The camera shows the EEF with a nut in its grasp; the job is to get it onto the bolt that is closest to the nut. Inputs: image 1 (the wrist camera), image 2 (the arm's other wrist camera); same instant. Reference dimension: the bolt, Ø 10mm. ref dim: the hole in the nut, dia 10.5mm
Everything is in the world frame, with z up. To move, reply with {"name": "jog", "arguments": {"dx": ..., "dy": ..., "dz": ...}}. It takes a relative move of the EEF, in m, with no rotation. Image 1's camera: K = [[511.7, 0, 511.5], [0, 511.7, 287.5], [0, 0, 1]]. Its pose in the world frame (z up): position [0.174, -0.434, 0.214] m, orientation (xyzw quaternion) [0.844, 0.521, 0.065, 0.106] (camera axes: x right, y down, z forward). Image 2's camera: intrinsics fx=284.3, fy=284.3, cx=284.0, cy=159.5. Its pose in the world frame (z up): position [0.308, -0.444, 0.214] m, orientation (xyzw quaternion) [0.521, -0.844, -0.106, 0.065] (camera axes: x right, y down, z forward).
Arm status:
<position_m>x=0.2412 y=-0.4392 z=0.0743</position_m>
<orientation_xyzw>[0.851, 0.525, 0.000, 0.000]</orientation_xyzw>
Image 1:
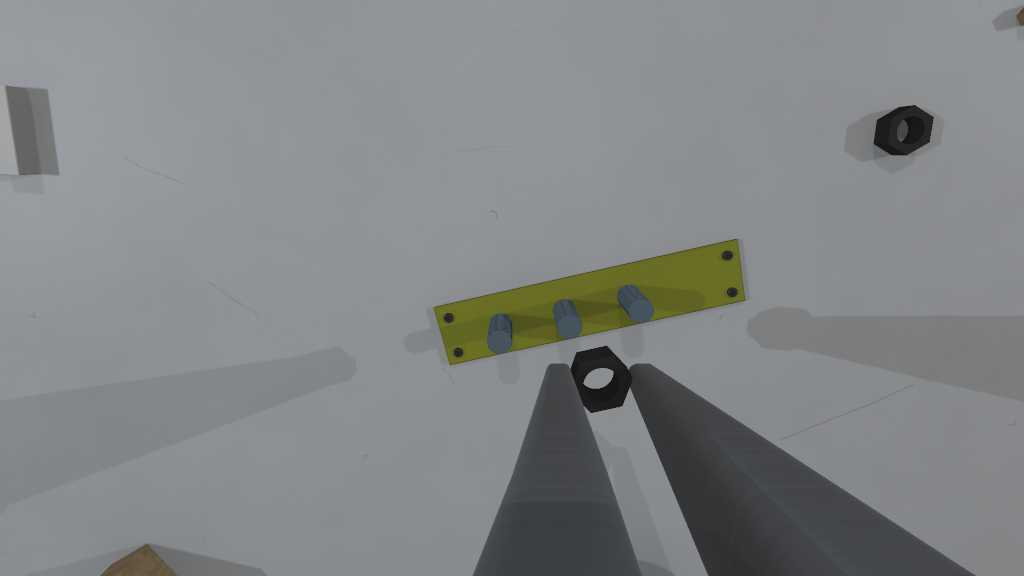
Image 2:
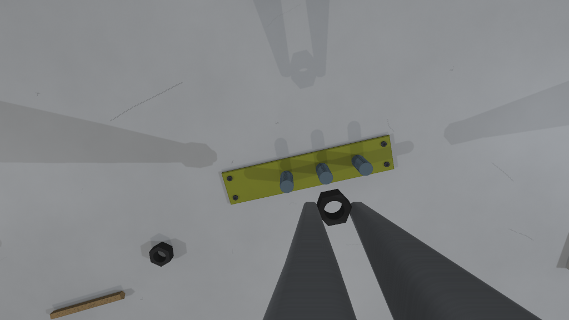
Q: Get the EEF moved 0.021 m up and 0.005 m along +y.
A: {"name": "jog", "arguments": {"dx": 0.0000, "dy": 0.0050, "dz": 0.0210}}
